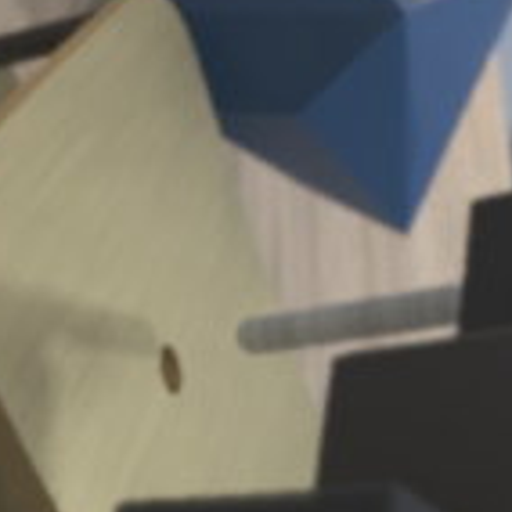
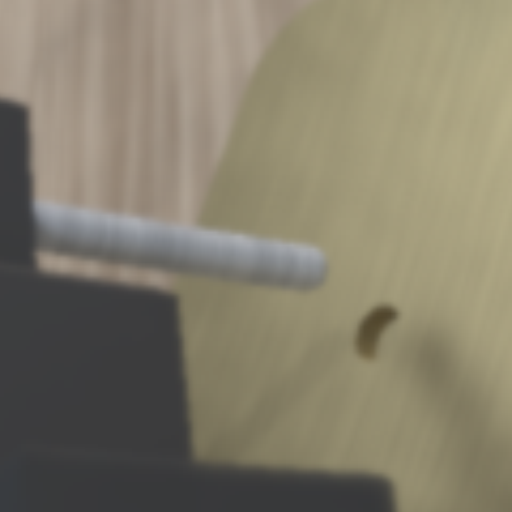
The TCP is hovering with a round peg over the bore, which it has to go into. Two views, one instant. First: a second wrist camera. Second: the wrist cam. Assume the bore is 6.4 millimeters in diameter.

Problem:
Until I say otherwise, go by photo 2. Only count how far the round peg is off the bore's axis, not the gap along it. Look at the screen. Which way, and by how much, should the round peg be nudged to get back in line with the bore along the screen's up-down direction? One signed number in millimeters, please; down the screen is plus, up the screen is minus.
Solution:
+2.9 mm
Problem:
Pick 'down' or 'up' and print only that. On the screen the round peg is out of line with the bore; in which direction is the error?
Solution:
up
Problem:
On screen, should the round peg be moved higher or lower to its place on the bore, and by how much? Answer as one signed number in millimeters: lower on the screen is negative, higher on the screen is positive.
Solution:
-2.9 mm
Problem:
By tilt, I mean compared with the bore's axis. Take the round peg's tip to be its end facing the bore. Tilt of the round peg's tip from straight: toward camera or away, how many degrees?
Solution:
Toward, 3°
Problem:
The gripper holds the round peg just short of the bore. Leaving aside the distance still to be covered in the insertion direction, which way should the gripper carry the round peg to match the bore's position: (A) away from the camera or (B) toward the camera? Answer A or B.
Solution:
B
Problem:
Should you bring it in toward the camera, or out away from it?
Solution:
In toward the camera
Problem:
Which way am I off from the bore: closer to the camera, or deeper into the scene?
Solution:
Deeper into the scene.
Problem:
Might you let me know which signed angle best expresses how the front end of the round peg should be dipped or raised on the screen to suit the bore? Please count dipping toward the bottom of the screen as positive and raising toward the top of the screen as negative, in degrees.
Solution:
+17°
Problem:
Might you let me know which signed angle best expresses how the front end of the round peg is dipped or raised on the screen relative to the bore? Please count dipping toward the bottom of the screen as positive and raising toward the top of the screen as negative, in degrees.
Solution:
-17°
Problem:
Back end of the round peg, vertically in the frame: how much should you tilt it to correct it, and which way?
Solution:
17°, up
